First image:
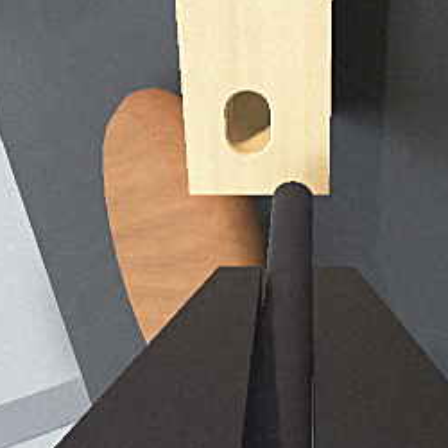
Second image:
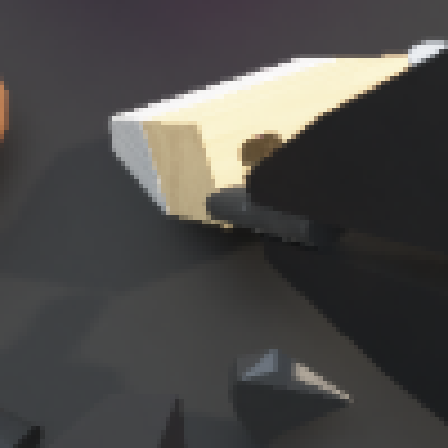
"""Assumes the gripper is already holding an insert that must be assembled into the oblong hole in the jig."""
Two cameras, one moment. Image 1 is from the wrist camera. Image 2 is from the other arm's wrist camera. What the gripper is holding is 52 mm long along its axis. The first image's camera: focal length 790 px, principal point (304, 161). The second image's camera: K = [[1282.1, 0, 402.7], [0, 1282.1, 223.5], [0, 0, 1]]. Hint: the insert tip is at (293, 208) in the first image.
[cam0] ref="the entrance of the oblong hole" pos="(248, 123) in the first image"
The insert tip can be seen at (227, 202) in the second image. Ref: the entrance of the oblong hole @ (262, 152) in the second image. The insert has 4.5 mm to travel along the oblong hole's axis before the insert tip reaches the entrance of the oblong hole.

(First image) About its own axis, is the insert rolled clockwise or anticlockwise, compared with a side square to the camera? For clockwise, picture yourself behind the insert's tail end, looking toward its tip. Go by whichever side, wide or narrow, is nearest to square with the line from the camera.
Anticlockwise
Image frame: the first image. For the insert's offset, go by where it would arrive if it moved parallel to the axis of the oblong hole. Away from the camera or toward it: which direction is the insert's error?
Away from the camera.
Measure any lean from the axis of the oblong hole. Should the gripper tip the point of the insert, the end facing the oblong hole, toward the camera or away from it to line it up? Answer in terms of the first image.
Away from it
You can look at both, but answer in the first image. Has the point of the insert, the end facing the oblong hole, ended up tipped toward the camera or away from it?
Toward the camera
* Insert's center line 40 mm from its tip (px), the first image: (284, 395)
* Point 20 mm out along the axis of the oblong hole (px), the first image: (239, 182)
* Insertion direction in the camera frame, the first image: [0.00, -0.44, 0.90]
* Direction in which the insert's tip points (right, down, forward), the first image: [0.01, -0.49, 0.87]
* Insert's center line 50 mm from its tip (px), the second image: (328, 225)
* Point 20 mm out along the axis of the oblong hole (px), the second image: (304, 155)
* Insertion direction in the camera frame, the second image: [-0.53, -0.09, 0.85]
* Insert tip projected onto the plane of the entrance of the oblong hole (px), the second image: (219, 200)
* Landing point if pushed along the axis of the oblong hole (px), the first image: (293, 195)
